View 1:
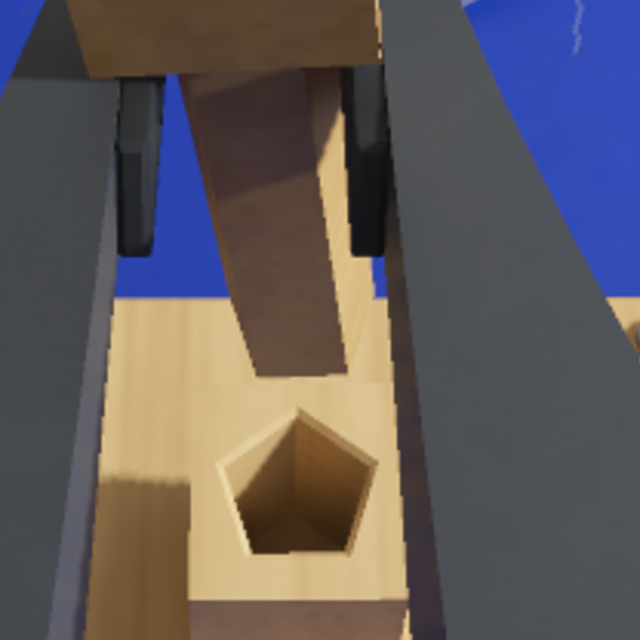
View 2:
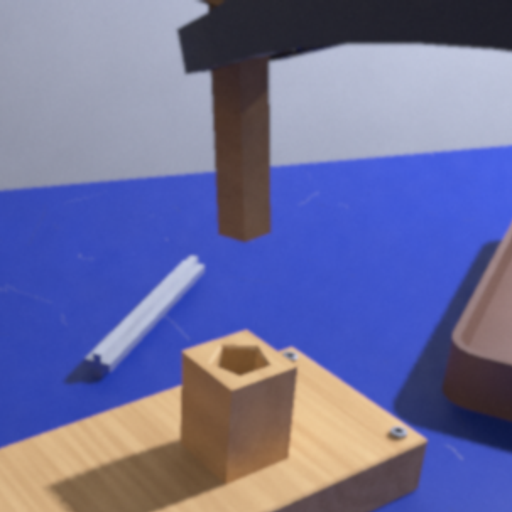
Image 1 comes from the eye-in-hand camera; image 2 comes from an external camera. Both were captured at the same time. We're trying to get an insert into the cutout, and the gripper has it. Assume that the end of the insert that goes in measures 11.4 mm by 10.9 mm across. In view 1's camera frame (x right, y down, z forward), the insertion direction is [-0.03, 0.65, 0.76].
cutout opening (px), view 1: x=297, y=487
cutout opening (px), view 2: x=239, y=358
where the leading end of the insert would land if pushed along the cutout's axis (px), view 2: x=236, y=357
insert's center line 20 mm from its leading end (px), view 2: x=242, y=142
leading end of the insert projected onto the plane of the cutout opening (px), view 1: x=293, y=480
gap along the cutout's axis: 33 mm
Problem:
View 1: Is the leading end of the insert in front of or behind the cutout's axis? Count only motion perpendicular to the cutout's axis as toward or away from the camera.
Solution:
behind
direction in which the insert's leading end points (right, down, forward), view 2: [0.04, 0.79, 0.61]
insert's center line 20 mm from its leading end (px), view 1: x=279, y=193
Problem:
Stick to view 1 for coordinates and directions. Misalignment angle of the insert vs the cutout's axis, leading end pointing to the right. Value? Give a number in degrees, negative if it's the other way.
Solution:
6
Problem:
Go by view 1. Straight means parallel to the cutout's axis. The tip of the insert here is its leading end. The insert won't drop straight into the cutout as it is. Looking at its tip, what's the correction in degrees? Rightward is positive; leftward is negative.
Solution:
-6°
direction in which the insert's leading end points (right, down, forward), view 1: [0.08, 0.64, 0.76]
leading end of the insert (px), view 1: x=302, y=318
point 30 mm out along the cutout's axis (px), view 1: x=305, y=341
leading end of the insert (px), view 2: x=244, y=229
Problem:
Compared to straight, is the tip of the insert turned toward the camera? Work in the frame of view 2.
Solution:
No
